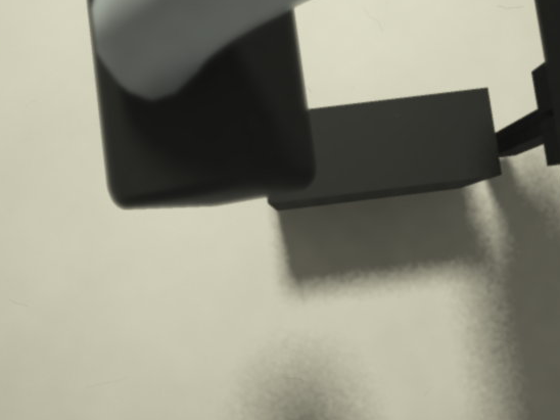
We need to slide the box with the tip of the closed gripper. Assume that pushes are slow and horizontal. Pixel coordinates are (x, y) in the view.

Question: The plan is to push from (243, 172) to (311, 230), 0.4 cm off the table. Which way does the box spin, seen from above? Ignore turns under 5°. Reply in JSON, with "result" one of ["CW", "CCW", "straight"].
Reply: {"result": "CCW"}
